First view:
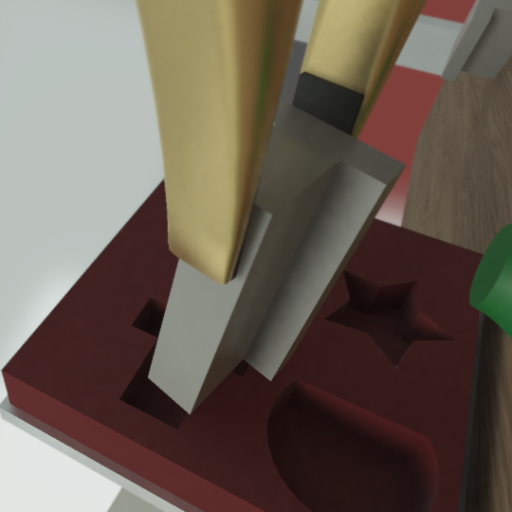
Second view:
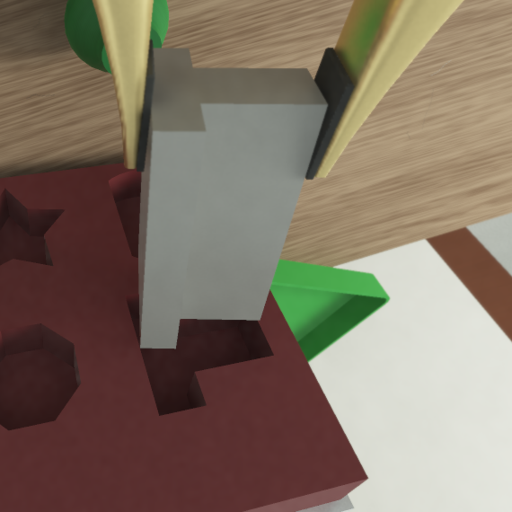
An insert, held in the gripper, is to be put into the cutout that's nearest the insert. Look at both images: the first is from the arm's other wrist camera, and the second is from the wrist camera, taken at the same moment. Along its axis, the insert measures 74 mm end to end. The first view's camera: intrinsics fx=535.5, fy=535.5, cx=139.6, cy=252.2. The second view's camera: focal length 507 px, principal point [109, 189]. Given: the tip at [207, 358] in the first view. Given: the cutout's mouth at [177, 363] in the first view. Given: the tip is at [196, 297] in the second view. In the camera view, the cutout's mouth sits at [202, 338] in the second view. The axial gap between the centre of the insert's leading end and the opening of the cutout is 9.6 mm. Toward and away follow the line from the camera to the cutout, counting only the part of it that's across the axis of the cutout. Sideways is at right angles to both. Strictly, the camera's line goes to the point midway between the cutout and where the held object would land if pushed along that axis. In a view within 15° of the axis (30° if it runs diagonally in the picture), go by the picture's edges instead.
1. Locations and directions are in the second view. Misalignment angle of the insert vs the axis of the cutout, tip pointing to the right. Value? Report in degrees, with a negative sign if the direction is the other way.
4
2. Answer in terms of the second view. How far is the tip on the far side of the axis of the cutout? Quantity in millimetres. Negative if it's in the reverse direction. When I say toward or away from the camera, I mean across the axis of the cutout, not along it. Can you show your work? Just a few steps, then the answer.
The second view: tip at [196, 297], cutout at [202, 338]
The first view: tip at [207, 358], cutout at [177, 363]
Let g be the gap along the axis, d the offset away from the second view's camera, and s the offset to the right in the second view
s ≈ -5.2 mm
In the second view it looks 10.9 mm out along the axis: 0.51 g + 0.86 d + 0.03 s = 10.9
In the first view it looks 3.1 mm out along the axis: 0.55 g - 0.66 d - 0.51 s = 3.1
Solving: g = 9.5 mm, d = 7.2 mm
Final answer: 7.2
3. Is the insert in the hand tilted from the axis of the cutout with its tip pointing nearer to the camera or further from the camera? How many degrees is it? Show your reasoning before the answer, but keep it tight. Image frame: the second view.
If it were straight, the insert would be seen about 35° from end-on
It's seen about 38° from end-on
Its rear end leans 38 - 35 = 3° further from the camera, so its tip points nearer to the camera
Final answer: Nearer, 3°
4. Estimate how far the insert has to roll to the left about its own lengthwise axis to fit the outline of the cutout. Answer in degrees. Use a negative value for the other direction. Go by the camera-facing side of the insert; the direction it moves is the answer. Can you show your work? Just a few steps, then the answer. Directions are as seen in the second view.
Across its tip, its midline runs from [139, 296] to [254, 298]
Matched to the cutout, that would run from [141, 308] to [250, 287]
So it's rolled about 14° to the left
Final answer: -14
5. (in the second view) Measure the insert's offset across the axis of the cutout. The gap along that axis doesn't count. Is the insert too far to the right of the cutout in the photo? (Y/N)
N
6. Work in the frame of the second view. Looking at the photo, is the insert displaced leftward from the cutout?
Yes
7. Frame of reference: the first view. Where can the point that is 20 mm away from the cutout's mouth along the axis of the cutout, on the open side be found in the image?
[183, 325]
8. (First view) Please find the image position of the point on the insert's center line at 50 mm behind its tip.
[253, 240]
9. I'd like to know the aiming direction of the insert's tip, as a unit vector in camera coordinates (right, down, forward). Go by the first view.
[-0.13, 0.68, 0.72]
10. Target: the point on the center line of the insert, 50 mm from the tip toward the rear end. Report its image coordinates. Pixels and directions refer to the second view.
[218, 172]
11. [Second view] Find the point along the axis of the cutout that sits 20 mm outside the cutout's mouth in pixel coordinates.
[213, 303]
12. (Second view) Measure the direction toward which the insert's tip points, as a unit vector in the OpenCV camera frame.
[0.01, 0.76, 0.65]
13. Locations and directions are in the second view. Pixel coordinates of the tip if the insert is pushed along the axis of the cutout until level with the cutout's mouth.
[192, 314]
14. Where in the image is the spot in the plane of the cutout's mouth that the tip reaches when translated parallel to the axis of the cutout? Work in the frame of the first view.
[203, 375]
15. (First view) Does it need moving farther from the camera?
Yes.
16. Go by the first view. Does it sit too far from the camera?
No.
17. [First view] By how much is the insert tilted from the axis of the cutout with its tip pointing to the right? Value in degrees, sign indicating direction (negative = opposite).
-5
